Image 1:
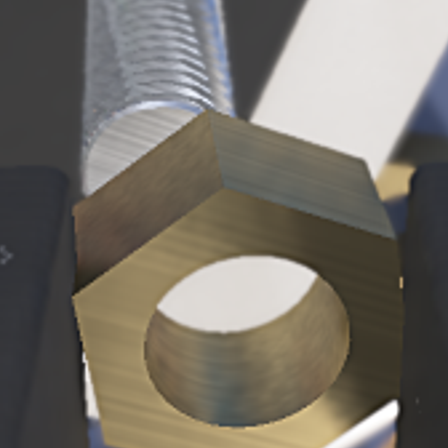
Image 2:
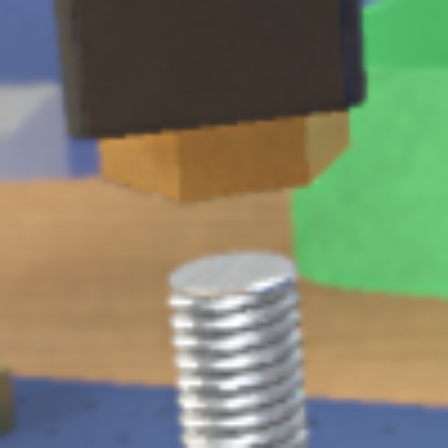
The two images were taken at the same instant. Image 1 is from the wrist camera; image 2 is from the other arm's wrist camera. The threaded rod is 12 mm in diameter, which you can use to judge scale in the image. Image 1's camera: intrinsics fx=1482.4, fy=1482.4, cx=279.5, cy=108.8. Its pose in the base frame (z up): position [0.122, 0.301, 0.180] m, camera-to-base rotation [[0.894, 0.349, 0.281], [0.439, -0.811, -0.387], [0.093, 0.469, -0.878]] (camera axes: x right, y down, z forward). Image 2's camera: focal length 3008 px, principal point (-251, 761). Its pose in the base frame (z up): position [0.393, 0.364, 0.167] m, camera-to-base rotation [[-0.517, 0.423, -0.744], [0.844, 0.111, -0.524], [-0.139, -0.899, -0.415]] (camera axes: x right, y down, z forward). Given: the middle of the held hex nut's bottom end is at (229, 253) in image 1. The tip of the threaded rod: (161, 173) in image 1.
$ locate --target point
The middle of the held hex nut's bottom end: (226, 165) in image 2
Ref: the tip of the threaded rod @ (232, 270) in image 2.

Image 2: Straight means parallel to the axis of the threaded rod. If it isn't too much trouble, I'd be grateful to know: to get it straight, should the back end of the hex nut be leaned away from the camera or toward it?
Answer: Away

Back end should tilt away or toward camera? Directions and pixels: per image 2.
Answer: away

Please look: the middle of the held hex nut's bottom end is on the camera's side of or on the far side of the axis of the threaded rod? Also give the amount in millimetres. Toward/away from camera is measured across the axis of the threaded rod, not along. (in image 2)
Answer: 4 mm to the camera's side
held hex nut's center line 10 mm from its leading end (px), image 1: (247, 342)
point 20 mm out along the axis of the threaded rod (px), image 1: (169, 341)
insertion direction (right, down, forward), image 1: [-0.09, -0.47, 0.88]
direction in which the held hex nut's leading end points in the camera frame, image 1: [-0.14, -0.45, 0.88]
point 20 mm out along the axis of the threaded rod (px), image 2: (216, 53)
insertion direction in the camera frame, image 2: [0.14, 0.90, 0.41]
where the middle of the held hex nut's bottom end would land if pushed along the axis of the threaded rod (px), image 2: (235, 283)
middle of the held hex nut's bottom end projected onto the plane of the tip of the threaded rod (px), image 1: (220, 170)
